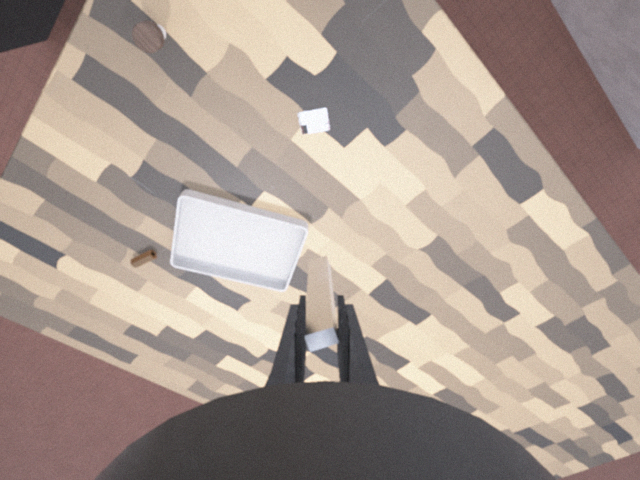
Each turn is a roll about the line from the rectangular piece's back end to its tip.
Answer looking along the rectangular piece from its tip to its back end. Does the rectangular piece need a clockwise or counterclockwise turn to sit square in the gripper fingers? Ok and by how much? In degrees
Counterclockwise, 18°

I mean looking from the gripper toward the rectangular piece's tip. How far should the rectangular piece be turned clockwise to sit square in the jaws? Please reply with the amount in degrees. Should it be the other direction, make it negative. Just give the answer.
18

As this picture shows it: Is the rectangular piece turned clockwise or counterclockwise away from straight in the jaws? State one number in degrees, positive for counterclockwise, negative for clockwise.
18
